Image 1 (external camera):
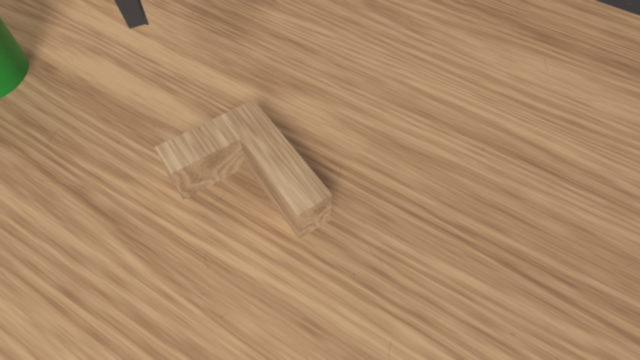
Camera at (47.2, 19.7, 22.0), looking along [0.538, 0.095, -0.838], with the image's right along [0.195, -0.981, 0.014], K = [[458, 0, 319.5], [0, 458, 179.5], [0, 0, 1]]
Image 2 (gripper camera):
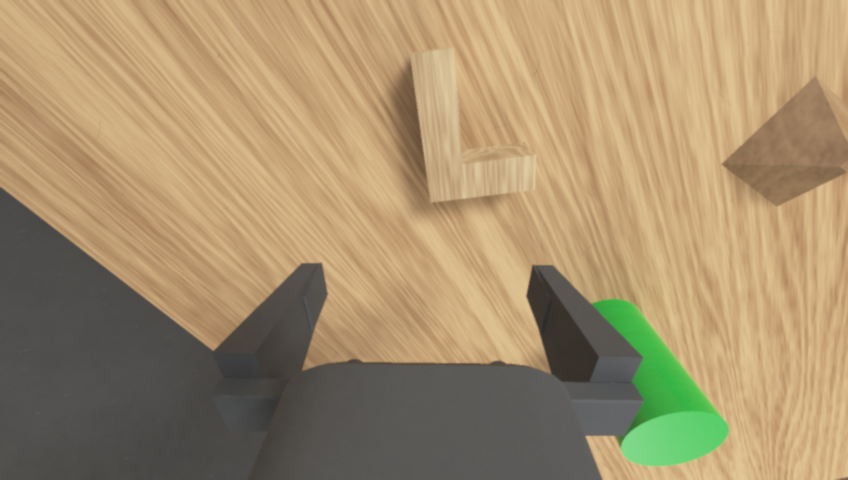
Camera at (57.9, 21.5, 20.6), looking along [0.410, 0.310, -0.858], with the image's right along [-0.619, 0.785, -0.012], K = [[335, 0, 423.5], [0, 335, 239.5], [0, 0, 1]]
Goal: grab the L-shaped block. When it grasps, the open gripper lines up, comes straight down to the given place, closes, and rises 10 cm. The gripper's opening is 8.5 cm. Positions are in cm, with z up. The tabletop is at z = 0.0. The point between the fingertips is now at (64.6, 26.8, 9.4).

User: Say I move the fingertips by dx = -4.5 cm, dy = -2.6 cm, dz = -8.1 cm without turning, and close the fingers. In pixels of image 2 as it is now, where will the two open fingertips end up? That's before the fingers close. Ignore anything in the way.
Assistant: (364, 112) and (520, 112)

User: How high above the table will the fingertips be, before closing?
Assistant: 1.3 cm

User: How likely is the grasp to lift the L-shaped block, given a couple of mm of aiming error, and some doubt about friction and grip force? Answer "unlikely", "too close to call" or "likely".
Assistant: likely

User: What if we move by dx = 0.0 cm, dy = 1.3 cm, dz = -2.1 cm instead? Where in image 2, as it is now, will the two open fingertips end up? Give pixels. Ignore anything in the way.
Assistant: (360, 265) and (536, 267)

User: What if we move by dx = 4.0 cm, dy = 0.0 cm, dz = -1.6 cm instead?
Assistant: (294, 307) and (461, 309)
